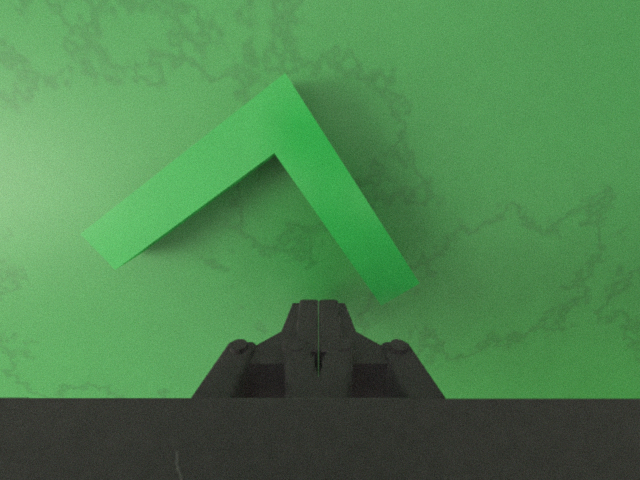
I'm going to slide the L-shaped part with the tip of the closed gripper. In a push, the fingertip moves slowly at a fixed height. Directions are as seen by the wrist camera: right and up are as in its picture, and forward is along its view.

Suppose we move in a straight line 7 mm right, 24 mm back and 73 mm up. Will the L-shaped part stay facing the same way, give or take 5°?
No

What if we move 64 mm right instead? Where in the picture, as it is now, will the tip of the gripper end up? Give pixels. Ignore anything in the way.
[496, 318]
